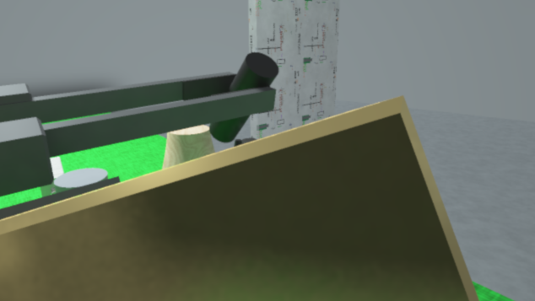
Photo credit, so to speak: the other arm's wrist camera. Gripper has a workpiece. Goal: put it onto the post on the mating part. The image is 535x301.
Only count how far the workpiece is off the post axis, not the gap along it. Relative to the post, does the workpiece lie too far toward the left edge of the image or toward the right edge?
It lies too far toward the left edge.
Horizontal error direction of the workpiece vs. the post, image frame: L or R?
L
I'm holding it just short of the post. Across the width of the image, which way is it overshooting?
To the left.
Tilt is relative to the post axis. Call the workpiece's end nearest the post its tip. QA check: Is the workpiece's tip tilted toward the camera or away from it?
The tip is tilted 38° away from the camera.
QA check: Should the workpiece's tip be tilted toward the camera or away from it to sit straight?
The tip should be tilted 38° toward the camera.
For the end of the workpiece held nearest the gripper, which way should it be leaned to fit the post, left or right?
left
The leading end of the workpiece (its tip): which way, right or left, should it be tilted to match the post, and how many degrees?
Right, 22°
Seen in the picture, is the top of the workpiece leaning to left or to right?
right
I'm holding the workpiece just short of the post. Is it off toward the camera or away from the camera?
It's off toward the camera.
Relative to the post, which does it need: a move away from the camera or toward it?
away
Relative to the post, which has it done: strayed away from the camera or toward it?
toward
